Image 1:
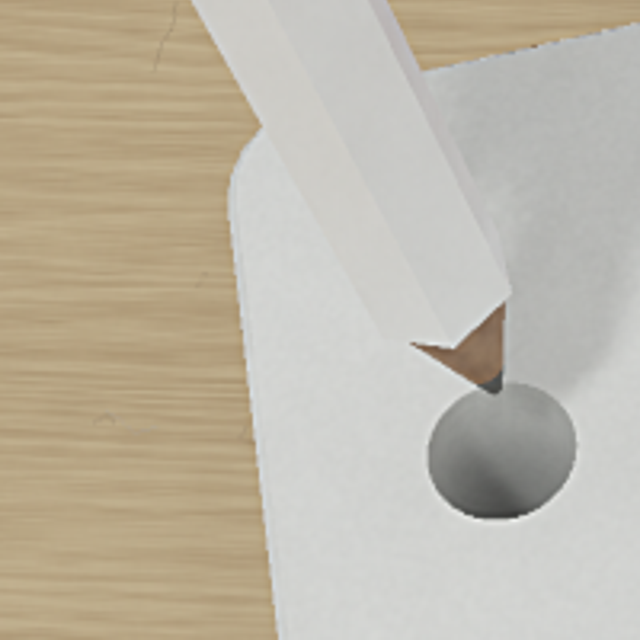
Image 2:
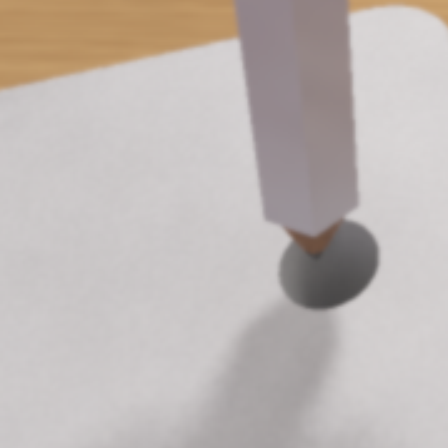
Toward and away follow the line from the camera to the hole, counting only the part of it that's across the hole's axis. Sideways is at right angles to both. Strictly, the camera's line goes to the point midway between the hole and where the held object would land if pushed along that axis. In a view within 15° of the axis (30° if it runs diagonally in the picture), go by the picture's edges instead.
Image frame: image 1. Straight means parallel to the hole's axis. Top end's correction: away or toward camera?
toward
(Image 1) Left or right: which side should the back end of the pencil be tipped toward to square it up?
Right
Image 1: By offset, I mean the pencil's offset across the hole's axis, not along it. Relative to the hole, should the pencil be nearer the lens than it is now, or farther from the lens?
Nearer
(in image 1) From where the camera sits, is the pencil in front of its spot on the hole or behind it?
behind
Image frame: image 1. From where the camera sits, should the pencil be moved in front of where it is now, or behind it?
in front
